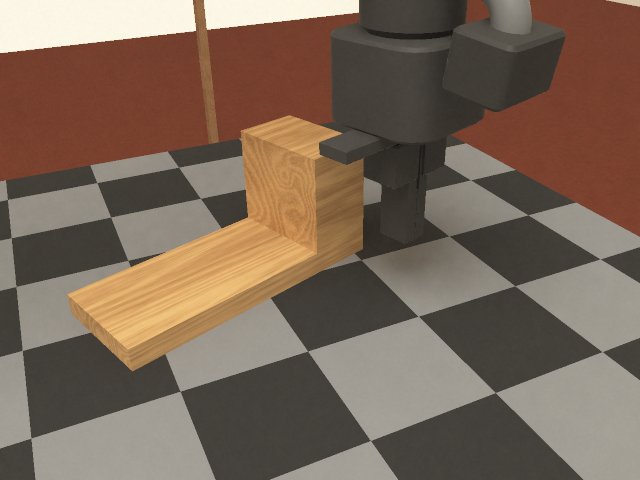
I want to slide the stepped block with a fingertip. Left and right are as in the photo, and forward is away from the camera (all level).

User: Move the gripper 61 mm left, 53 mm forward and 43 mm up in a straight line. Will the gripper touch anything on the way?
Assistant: Yes
